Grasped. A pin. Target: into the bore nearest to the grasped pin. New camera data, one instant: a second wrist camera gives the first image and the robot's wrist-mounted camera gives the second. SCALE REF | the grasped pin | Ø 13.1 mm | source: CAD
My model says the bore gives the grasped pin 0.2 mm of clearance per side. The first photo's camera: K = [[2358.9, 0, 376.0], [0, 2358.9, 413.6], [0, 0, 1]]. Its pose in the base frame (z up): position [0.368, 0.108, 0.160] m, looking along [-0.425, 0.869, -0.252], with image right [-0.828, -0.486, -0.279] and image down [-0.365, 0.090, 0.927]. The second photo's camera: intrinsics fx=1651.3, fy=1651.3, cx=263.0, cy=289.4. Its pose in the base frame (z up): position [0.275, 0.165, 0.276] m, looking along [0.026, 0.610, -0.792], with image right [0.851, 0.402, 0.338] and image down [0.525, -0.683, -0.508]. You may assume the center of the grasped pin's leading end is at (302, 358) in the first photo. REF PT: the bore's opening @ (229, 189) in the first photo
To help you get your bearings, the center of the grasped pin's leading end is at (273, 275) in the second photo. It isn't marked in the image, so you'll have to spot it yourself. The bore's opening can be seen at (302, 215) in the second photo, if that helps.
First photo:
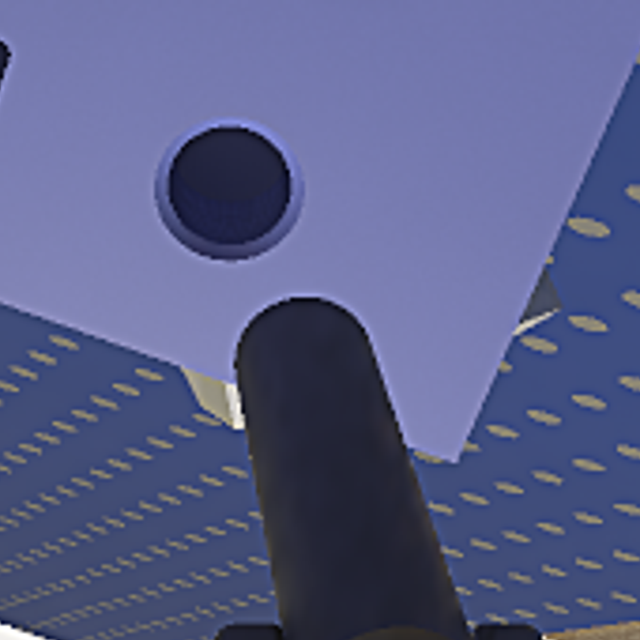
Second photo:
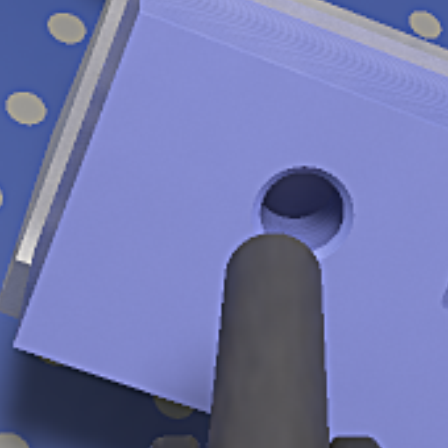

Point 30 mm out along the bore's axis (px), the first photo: (228, 277)
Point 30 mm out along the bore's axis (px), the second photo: (318, 285)
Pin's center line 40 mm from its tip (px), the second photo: (269, 403)
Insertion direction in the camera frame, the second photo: [-0.05, -0.37, 0.93]
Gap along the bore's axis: 39.0 mm
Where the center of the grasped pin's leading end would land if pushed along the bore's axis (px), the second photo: (259, 185)
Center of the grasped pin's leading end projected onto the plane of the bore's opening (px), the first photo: (294, 234)
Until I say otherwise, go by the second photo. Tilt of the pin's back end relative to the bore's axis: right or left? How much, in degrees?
Left, 4°
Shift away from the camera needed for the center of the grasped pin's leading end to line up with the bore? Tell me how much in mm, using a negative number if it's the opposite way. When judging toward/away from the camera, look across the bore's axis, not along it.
6.3
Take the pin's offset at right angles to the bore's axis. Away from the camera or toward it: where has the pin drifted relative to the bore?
Toward it
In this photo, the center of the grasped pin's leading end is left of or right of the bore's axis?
Left
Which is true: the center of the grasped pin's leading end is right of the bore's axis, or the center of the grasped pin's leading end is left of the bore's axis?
Left
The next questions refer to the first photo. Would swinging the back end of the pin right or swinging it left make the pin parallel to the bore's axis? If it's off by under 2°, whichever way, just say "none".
Left
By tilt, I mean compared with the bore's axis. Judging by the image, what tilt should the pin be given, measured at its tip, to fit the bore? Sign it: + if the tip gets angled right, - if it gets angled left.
4°
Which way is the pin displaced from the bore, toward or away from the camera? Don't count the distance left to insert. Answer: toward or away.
away
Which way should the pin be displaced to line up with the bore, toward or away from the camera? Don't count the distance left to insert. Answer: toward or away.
toward
